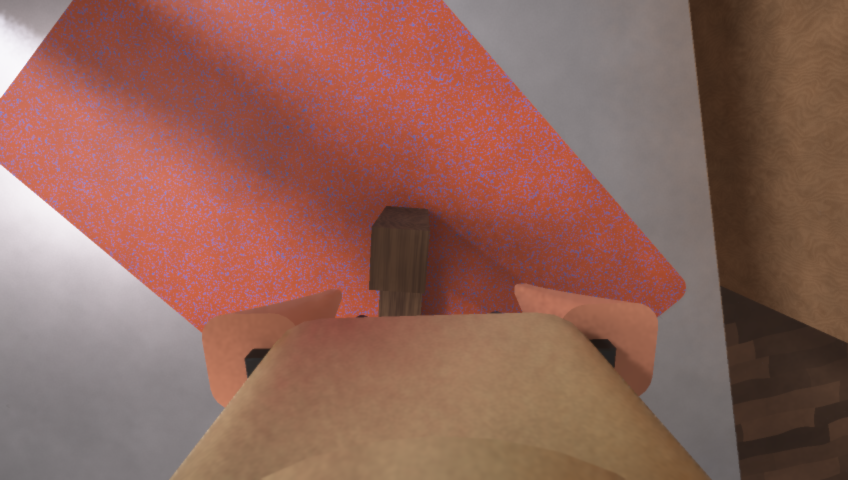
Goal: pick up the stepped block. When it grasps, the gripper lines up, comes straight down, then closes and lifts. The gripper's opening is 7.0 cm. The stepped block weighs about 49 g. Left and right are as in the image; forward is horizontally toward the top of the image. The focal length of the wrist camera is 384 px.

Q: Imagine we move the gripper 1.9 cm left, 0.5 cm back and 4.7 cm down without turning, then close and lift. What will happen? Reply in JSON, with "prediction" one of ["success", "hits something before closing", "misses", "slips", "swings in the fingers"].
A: {"prediction": "success"}
